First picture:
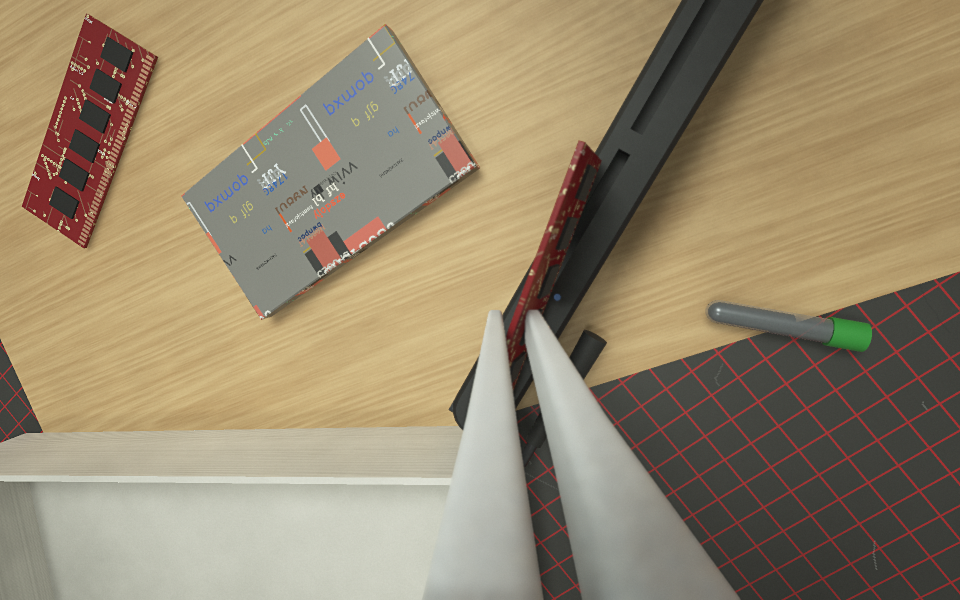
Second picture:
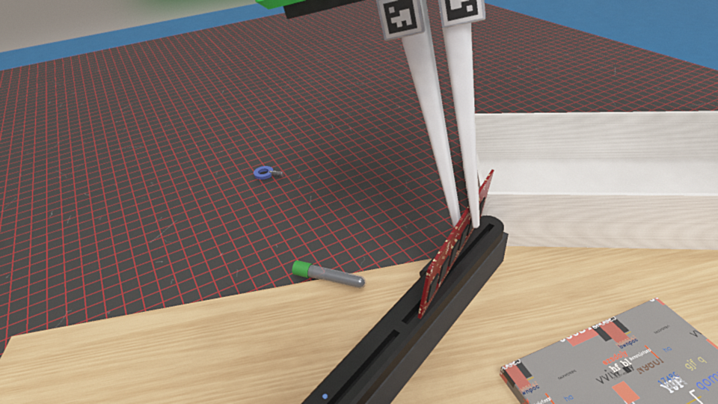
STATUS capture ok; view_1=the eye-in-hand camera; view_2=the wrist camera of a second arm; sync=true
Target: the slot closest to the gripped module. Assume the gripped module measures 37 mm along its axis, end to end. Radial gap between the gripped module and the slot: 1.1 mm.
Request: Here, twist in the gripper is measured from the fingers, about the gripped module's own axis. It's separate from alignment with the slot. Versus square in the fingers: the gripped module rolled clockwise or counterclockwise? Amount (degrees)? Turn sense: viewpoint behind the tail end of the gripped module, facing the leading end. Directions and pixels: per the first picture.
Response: clockwise, 20°
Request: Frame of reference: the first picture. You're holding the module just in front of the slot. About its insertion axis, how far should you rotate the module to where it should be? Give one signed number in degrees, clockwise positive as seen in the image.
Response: +9°
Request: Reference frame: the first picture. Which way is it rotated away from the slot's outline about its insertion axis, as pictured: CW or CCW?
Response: CCW
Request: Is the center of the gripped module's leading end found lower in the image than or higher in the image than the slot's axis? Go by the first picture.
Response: lower
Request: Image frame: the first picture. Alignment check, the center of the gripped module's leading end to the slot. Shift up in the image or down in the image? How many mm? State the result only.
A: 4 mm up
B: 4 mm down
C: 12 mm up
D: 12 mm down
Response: A
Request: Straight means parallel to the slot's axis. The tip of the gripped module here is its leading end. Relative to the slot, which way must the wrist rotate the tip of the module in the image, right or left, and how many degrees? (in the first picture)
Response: Left, 6 degrees
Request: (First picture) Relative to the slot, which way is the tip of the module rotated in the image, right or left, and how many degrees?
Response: Right, 6 degrees
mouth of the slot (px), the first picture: (544, 289)
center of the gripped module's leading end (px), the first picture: (544, 303)
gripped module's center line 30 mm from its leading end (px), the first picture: (520, 319)
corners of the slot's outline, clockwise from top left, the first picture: (618, 149), (630, 155), (478, 412), (468, 406)
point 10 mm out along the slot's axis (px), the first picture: (540, 293)
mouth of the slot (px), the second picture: (452, 268)
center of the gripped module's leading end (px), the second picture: (453, 261)
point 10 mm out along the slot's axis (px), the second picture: (454, 255)
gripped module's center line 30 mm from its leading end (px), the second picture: (462, 222)
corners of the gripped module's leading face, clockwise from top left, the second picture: (477, 218), (479, 219), (422, 316), (419, 314)
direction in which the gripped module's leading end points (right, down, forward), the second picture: [-0.04, 0.76, 0.65]
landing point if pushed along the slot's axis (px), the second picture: (452, 262)
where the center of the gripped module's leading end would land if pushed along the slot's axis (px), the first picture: (544, 303)
